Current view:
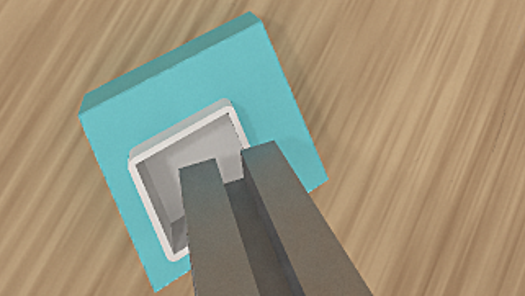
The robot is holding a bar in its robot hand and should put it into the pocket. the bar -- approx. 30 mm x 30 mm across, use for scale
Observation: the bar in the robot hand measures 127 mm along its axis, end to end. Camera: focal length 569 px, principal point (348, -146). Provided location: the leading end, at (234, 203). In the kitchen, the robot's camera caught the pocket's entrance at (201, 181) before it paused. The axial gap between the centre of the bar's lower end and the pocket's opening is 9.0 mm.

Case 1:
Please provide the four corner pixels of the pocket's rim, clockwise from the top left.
(134, 164), (228, 112), (264, 197), (173, 254)
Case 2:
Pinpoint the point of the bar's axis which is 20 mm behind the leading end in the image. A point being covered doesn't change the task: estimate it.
(244, 234)
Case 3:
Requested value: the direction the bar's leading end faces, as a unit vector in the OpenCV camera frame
[-0.34, 0.13, 0.93]
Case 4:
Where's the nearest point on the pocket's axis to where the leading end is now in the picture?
(204, 194)
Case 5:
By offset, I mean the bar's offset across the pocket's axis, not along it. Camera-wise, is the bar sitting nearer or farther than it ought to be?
farther
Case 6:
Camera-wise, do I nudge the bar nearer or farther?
nearer
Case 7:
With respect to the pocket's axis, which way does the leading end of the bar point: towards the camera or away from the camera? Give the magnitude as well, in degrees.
1° away
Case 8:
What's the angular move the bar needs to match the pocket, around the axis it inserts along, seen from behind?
15 degrees counterclockwise
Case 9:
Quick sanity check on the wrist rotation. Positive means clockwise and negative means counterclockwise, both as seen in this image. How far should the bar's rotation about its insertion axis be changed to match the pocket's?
-15°
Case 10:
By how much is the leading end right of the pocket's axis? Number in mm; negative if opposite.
7.5
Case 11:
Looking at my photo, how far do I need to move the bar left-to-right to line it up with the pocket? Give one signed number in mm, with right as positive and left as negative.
-7.5 mm
